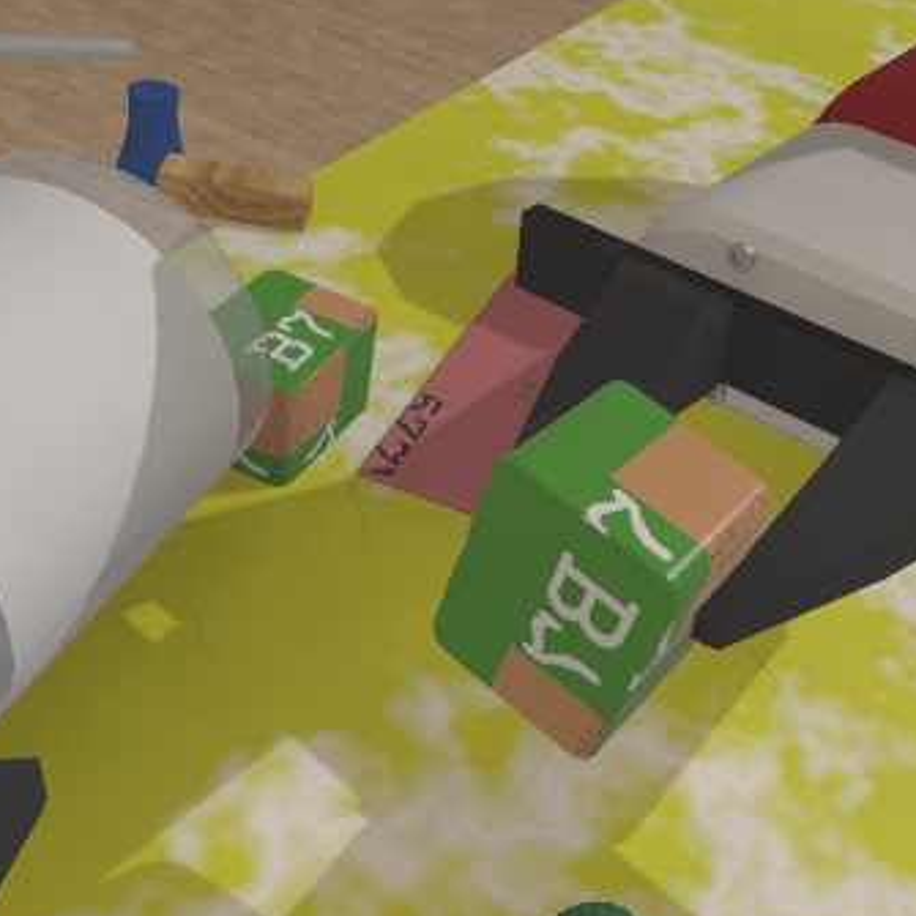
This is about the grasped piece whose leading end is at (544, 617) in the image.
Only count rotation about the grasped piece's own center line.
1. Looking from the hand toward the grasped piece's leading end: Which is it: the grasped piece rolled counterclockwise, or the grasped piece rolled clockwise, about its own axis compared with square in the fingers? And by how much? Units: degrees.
Counterclockwise, 12°
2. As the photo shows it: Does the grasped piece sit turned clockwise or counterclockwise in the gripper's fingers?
Clockwise
